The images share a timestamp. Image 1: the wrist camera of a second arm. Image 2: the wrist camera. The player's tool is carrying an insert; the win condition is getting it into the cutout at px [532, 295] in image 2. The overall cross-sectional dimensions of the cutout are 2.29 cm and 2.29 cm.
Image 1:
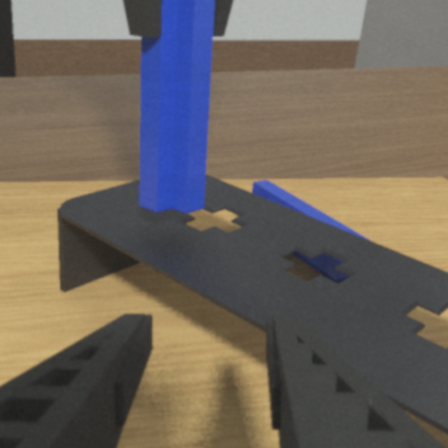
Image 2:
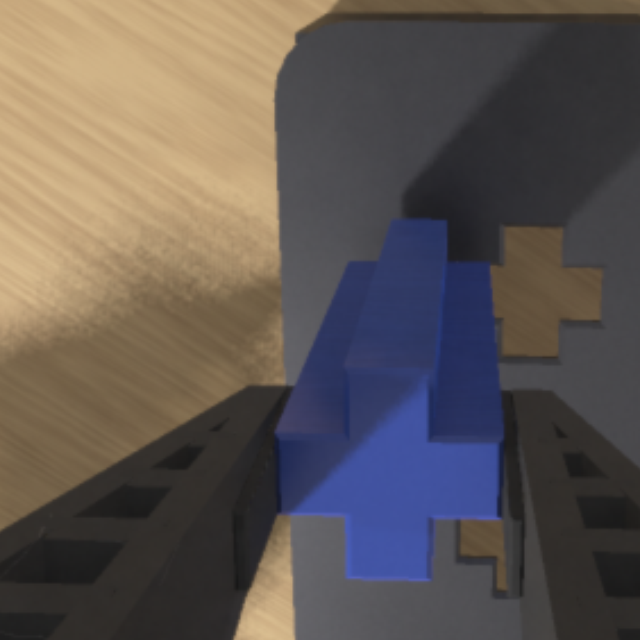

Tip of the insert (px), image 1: (172, 203)
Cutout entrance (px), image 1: (213, 217)
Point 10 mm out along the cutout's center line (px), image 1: (215, 191)
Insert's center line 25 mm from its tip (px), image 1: (174, 132)
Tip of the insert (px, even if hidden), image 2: (419, 287)
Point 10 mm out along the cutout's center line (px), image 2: (532, 316)
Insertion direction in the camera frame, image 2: [0.08, -0.30, 0.95]
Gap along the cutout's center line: 9 mm
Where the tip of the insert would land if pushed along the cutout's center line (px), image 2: (423, 270)
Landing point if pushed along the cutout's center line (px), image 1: (170, 226)
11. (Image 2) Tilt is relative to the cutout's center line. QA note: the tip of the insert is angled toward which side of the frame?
Left
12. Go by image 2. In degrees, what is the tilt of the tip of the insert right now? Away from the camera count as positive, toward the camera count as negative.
+4°
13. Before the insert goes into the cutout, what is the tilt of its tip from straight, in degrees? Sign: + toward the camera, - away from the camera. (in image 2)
-4°
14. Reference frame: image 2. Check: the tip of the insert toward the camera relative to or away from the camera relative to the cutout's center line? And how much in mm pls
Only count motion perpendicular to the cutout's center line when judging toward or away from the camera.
2 mm toward
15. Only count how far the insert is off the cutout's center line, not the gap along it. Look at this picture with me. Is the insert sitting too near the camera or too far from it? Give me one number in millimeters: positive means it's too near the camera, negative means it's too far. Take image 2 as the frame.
+2 mm
